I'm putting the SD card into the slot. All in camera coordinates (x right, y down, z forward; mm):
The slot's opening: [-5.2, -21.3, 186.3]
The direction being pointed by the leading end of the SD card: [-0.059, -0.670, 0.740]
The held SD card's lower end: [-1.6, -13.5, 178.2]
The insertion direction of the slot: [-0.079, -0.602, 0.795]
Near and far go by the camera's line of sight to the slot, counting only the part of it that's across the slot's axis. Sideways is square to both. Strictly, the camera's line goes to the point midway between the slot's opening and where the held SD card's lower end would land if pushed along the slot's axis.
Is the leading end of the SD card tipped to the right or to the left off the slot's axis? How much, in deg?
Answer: right, 2°
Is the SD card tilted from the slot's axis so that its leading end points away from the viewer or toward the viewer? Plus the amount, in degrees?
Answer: toward, 5°
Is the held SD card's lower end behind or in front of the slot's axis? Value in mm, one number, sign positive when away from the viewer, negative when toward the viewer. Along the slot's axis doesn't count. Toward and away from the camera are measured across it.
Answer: 1
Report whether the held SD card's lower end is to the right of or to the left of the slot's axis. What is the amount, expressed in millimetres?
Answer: right, 3 mm
